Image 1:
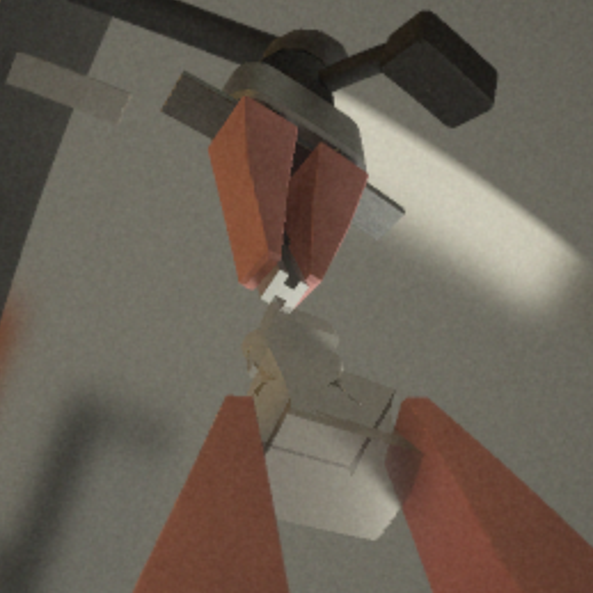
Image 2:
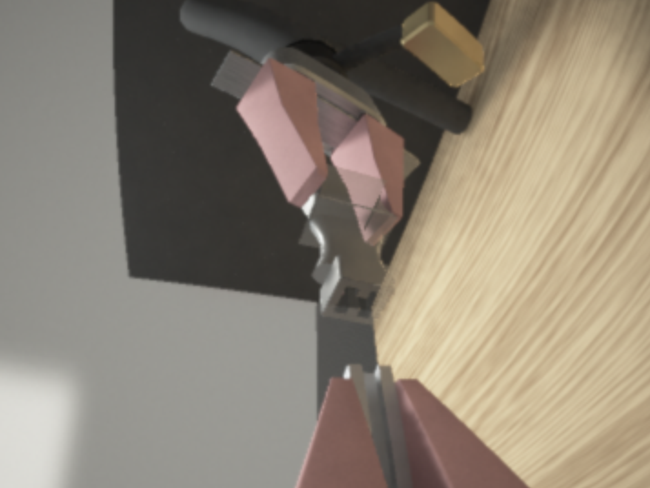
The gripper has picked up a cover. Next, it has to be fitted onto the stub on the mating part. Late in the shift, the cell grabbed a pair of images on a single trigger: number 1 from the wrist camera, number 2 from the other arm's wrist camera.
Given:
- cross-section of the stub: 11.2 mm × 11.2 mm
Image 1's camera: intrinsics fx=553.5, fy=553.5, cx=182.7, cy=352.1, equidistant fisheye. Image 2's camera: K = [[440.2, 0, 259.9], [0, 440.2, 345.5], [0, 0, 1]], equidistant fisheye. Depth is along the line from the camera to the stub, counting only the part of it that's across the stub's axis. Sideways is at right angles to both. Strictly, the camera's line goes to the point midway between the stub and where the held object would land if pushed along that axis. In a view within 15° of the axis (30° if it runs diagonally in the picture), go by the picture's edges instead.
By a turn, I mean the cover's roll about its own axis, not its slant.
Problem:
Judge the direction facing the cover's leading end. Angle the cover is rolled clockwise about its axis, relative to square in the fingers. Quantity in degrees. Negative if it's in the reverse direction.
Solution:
-17
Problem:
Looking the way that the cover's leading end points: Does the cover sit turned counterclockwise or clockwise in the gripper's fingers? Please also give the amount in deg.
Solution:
Clockwise, 17°
